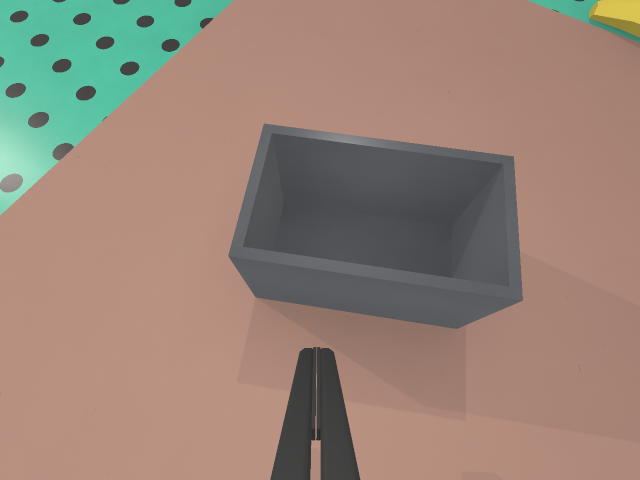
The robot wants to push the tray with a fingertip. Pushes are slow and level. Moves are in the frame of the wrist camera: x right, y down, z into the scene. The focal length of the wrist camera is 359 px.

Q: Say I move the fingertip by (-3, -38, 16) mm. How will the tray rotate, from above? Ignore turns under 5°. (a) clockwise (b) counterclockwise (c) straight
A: a

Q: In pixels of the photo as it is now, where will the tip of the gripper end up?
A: (308, 234)

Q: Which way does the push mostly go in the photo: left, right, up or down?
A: up
